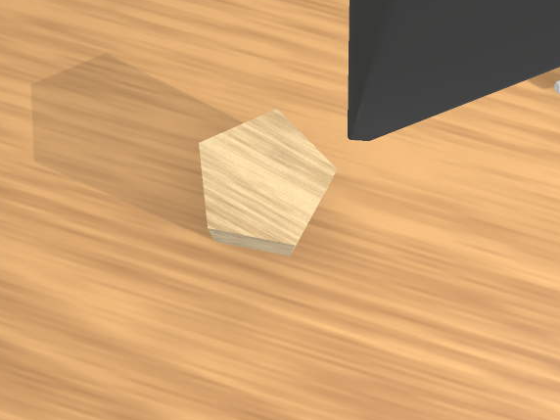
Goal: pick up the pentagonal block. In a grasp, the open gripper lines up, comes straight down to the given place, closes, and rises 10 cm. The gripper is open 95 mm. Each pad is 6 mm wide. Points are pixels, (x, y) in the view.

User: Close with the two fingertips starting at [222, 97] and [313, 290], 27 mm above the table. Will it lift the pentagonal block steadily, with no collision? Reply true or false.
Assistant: true
